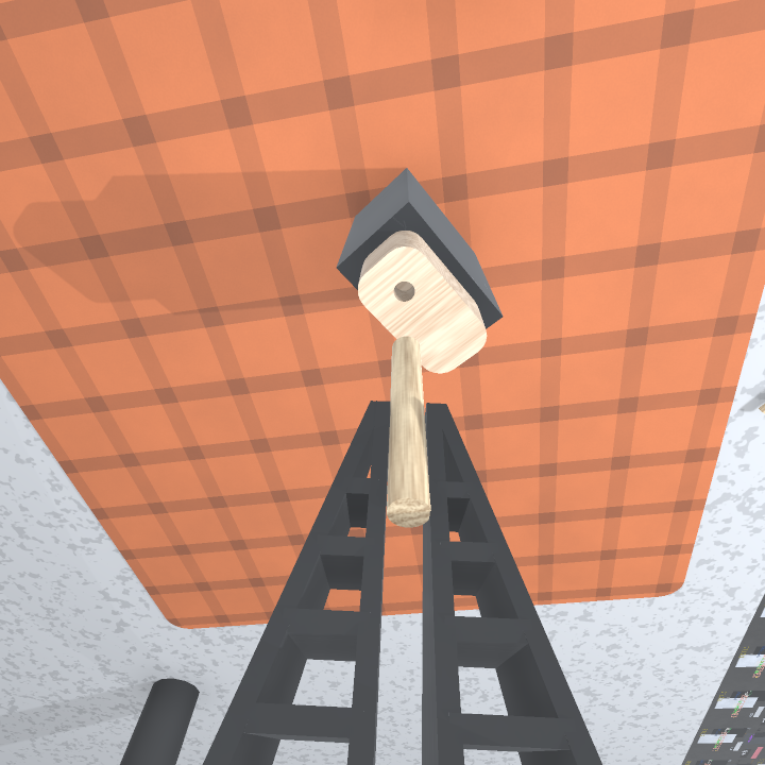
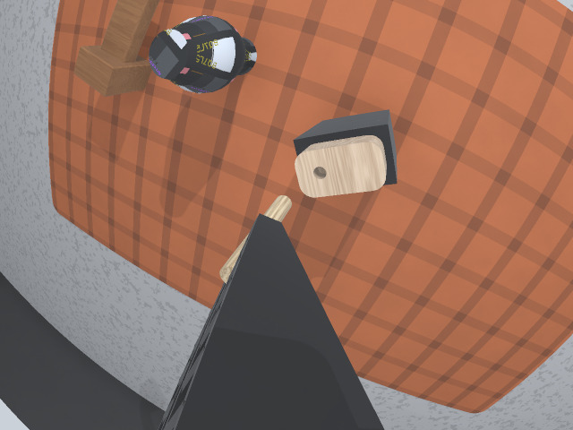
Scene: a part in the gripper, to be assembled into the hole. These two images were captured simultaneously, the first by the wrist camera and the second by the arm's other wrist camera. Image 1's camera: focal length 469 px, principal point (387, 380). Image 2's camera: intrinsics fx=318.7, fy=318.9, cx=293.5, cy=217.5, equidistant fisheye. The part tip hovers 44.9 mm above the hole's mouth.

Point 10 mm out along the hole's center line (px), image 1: (404, 304)
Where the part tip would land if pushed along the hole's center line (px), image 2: (313, 168)
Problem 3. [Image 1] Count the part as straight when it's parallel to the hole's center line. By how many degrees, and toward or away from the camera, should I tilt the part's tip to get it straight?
2 degrees, away from the camera.
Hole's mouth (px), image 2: (319, 172)
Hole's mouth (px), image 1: (404, 291)
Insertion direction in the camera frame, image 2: [0.29, -0.42, 0.86]
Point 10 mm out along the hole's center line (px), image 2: (315, 179)
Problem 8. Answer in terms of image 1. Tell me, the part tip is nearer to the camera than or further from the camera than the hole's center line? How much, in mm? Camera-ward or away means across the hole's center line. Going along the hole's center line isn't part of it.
4 mm nearer
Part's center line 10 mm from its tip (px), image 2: (275, 214)
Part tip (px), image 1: (406, 348)
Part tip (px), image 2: (283, 203)
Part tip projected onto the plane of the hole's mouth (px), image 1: (405, 278)
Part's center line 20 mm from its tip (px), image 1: (407, 402)
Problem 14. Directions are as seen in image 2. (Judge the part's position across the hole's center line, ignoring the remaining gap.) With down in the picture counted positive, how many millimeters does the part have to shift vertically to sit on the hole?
2 mm
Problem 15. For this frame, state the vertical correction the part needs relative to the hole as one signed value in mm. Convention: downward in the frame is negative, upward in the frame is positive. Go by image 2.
-2 mm
